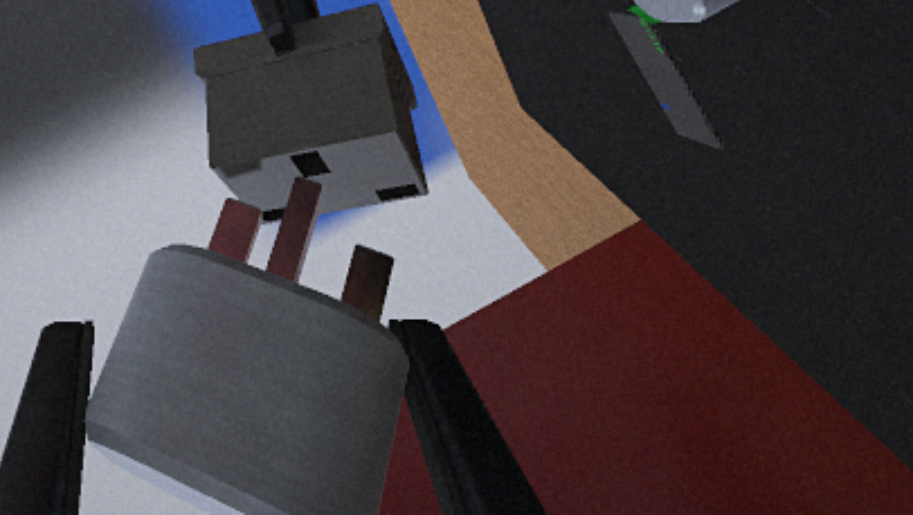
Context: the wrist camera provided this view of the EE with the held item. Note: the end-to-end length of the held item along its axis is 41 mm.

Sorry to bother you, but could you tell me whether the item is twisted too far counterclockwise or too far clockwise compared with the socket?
Clockwise
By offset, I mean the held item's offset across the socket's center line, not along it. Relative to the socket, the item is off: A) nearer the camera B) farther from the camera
A
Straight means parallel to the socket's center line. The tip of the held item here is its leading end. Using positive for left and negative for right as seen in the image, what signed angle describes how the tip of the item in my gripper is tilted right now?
-24°
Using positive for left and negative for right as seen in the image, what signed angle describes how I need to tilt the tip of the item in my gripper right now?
24°
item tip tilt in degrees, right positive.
24
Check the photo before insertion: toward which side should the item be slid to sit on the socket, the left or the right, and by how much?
The right, 2.8 mm
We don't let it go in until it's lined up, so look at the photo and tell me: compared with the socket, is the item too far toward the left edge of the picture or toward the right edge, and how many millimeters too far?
Toward the left edge, 2.8 mm
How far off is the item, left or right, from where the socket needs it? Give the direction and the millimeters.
2.8 mm left
